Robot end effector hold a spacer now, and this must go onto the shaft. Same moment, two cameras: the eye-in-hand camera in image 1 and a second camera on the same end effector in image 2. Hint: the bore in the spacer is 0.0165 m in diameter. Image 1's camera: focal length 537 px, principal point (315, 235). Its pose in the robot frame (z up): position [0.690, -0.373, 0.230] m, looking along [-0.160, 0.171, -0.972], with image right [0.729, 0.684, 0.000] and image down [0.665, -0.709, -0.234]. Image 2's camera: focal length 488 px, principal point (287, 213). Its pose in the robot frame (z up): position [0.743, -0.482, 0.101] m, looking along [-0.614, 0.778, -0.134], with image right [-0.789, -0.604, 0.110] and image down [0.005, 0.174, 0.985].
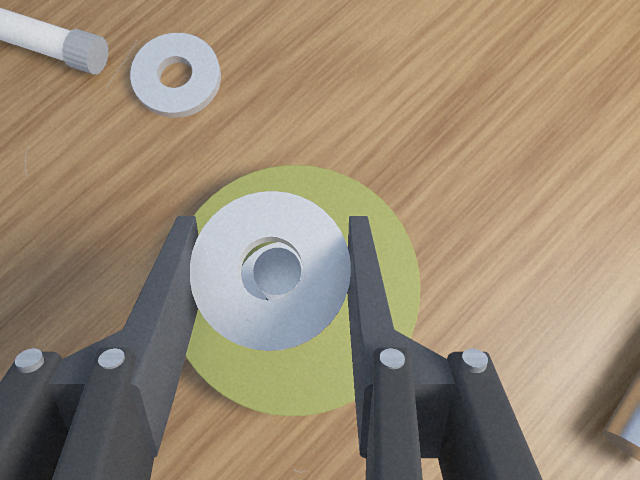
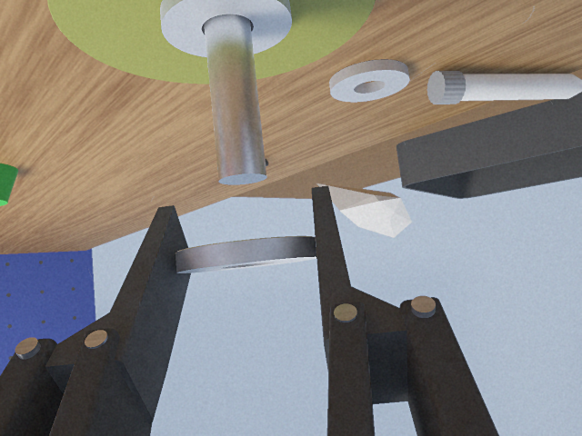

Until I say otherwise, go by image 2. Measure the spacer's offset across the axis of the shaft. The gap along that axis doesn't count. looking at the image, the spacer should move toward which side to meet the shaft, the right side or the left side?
the right side
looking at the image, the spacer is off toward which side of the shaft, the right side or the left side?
the left side
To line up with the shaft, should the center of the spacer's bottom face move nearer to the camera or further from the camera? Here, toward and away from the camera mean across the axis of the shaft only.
Further
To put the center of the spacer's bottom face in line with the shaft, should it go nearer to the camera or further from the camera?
Further
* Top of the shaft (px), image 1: (277, 271)
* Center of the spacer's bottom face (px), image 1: (272, 271)
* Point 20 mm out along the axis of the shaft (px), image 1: (272, 258)
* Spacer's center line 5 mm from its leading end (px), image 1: (270, 268)
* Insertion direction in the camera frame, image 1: [0.00, 0.23, 0.97]
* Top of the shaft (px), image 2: (242, 179)
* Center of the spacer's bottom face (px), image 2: (247, 245)
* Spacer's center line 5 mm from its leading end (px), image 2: (248, 262)
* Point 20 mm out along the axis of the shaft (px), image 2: (249, 244)
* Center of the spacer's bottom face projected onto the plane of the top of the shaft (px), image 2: (240, 177)
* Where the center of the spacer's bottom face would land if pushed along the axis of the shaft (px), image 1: (277, 283)
